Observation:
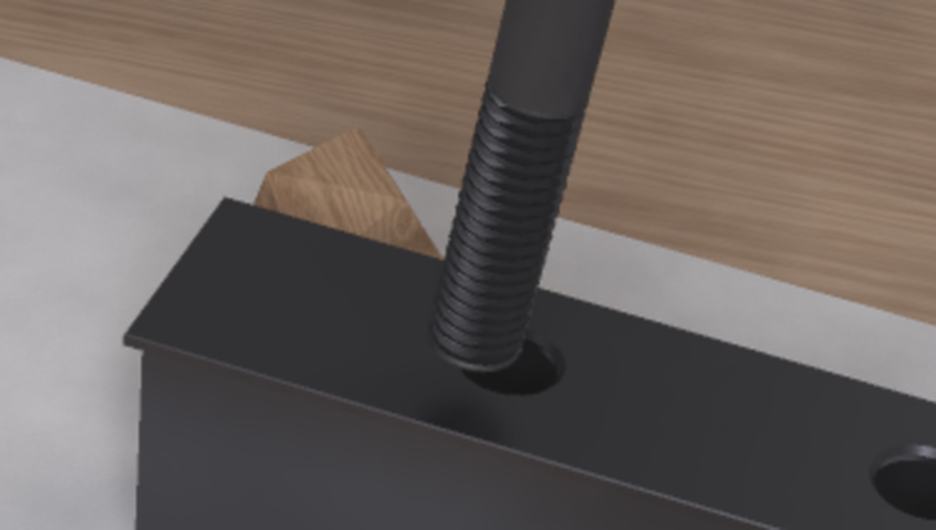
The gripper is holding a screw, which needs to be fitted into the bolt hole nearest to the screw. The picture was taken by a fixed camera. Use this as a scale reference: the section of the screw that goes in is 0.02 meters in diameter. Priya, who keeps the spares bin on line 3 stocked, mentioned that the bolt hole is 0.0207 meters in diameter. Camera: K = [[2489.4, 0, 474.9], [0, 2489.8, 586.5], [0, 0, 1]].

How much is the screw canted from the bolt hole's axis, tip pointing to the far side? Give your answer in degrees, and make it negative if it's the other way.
0
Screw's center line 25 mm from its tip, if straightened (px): (488, 242)
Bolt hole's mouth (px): (510, 360)
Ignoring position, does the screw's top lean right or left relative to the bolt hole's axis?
Right
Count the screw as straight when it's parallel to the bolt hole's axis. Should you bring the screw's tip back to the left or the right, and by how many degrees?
The right, 4°
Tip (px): (473, 343)
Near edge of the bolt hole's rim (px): (505, 390)
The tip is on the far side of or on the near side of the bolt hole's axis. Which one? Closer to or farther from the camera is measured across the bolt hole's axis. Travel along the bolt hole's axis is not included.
Near side
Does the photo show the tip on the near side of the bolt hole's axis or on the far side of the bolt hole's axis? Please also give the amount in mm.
11.2 mm to the near side
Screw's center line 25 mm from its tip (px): (498, 244)
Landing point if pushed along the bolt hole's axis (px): (466, 386)
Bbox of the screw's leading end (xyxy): [429, 314, 516, 371]
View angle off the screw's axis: 52°
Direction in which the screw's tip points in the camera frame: [-0.20, 0.70, 0.68]
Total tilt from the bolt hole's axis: 4°
